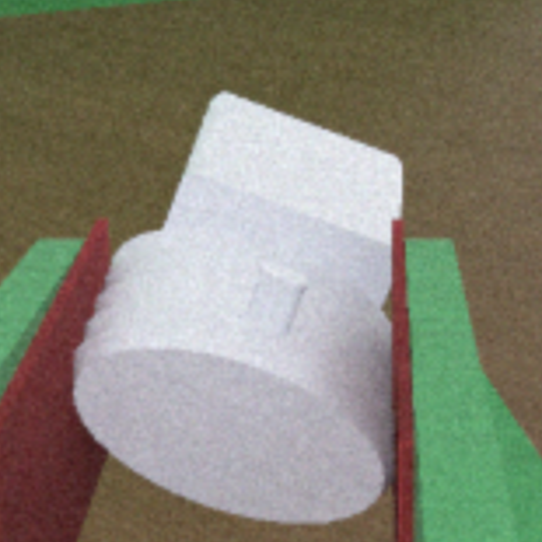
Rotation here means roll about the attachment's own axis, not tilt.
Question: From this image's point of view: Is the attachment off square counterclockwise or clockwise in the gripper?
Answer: Clockwise
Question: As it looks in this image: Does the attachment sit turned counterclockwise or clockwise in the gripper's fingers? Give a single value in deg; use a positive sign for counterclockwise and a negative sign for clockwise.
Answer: -21
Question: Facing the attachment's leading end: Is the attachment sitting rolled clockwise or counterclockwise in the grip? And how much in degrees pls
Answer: 21° counterclockwise
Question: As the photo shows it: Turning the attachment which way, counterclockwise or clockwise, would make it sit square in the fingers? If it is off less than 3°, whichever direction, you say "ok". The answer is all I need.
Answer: Counterclockwise
